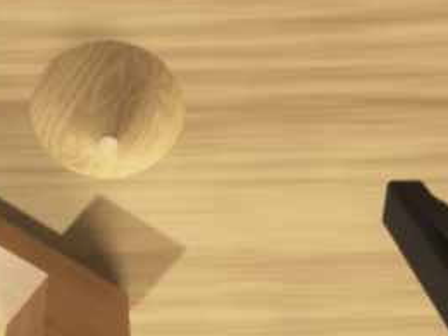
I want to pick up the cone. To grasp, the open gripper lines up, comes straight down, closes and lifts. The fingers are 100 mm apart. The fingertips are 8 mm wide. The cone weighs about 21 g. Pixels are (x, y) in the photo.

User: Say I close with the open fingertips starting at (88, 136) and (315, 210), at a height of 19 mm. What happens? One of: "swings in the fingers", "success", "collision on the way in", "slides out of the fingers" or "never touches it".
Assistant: collision on the way in
